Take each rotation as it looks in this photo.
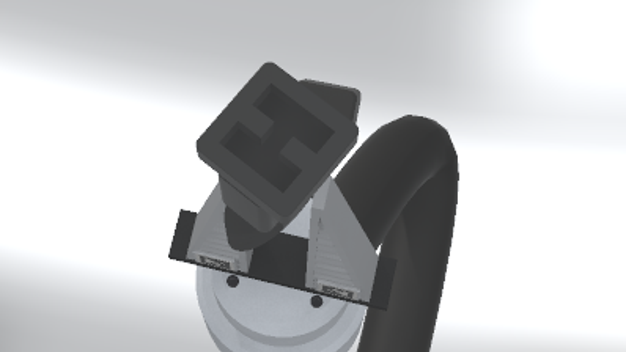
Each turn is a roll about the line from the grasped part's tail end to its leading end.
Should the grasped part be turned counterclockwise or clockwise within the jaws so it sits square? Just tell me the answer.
Counterclockwise
